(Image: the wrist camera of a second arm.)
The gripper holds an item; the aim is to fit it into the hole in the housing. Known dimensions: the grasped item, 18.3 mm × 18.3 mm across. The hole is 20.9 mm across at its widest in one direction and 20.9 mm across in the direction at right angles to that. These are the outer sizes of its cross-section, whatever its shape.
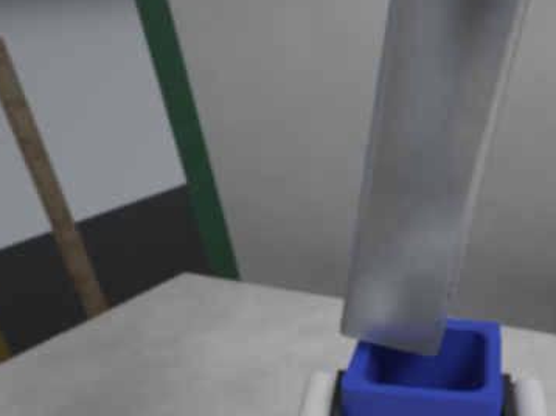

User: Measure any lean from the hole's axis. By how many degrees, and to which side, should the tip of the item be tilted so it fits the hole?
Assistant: 10° to the right
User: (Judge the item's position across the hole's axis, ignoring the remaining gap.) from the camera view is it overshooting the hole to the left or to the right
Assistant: to the left
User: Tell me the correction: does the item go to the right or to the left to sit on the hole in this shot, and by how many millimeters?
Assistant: To the right, 6 millimeters
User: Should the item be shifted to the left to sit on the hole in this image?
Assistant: No
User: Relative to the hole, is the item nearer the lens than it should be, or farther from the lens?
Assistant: Farther
